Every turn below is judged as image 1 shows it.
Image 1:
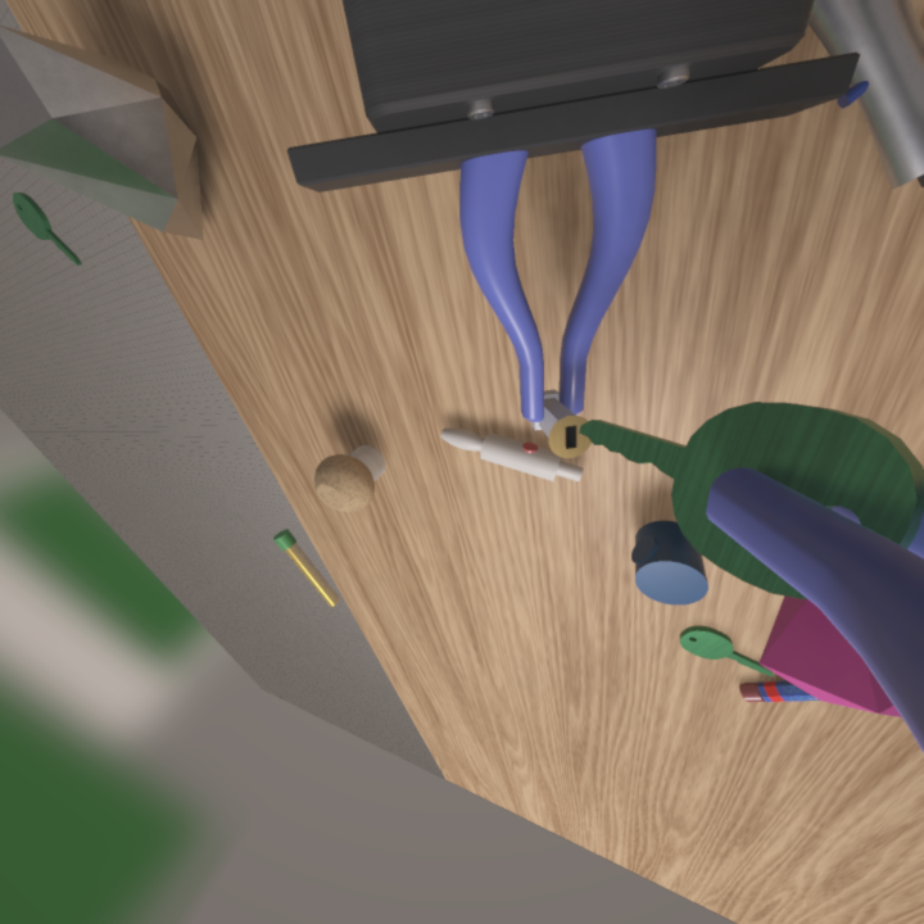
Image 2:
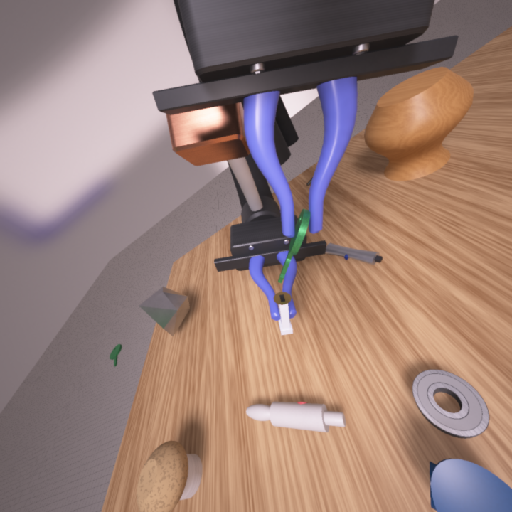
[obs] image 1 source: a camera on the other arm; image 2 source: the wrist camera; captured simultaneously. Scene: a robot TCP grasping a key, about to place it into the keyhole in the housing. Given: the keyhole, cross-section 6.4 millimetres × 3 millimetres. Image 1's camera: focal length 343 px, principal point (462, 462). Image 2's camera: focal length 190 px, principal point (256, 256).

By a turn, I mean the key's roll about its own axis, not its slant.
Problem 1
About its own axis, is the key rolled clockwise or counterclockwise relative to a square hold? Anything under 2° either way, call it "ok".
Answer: clockwise
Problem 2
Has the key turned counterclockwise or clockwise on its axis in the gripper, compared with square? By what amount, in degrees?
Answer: clockwise, 16°
